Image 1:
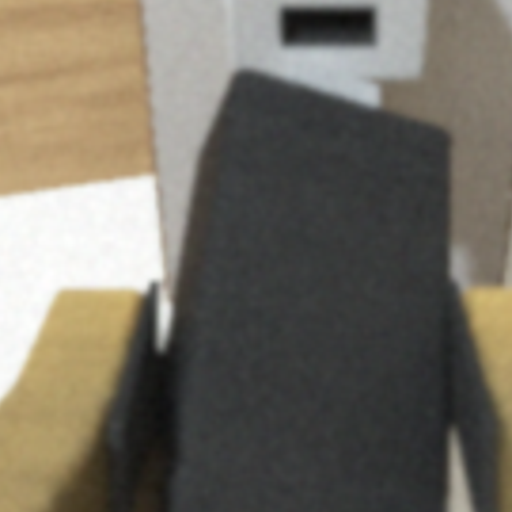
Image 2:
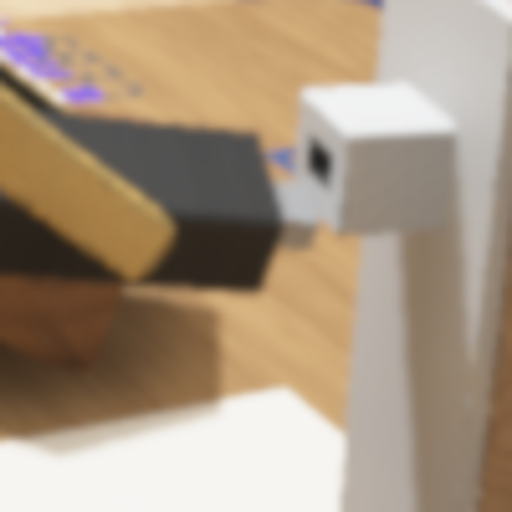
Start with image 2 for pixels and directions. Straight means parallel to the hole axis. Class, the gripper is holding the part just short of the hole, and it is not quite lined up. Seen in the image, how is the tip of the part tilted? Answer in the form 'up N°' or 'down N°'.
down 8°
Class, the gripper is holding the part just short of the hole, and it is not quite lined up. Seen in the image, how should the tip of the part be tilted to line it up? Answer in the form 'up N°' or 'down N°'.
up 8°
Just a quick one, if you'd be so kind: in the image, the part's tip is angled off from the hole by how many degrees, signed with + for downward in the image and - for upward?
+8°
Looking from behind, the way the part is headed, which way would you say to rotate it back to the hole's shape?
Counterclockwise.
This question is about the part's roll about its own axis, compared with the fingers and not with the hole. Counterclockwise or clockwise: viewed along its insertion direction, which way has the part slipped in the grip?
It has slipped clockwise in the grip.
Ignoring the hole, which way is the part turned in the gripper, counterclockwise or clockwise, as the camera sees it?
It's turned clockwise in the gripper.
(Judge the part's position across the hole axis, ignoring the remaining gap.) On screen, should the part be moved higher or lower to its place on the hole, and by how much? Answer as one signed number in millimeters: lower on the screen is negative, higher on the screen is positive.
+7 mm
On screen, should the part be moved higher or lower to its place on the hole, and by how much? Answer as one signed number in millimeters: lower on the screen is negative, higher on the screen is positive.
+7 mm
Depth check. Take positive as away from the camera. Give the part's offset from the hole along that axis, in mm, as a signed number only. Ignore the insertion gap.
+3
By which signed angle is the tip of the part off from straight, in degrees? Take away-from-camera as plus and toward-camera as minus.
-2°
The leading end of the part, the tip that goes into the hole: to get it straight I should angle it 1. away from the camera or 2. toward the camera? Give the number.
1
